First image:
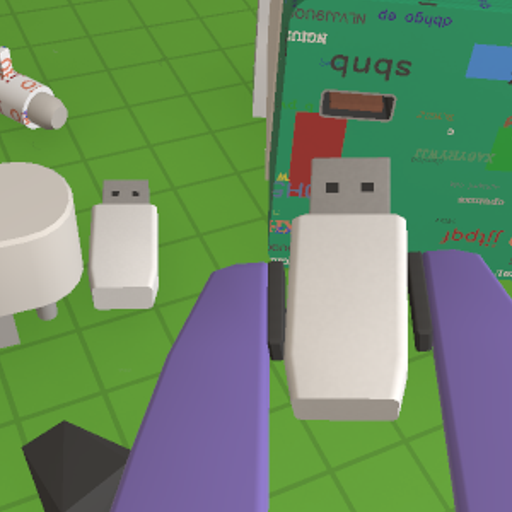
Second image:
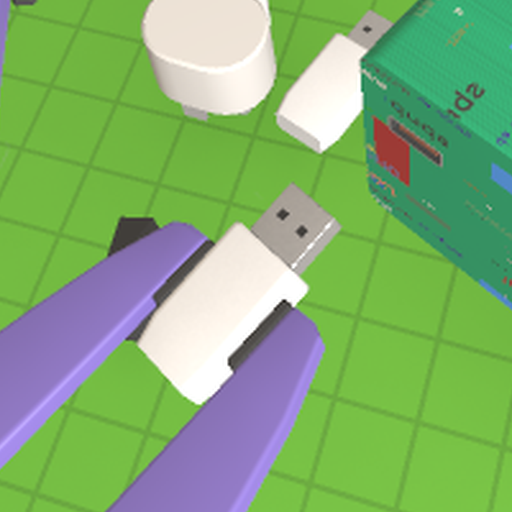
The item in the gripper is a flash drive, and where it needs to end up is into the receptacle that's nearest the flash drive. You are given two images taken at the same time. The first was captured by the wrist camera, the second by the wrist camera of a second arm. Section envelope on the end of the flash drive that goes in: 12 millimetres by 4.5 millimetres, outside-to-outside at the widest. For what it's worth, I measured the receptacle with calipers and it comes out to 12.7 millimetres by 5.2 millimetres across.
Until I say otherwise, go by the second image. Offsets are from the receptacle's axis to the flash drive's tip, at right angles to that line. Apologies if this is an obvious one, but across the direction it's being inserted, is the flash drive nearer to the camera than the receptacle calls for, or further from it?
nearer
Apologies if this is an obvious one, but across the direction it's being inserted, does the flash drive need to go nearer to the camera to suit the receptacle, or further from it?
further
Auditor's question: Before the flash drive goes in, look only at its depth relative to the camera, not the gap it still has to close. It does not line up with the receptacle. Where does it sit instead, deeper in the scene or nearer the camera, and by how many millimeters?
Nearer the camera, 5 mm
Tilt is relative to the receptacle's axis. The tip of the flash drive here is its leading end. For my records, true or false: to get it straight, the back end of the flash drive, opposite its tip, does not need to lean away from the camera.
True
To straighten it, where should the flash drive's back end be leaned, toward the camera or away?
It should be leaned toward the camera.
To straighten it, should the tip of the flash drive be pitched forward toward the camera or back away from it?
The tip should be pitched back away from the camera.
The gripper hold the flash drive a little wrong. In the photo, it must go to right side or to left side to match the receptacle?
Right side
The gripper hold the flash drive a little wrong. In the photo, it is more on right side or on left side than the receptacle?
Left side
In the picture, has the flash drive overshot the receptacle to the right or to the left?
It has overshot to the left.
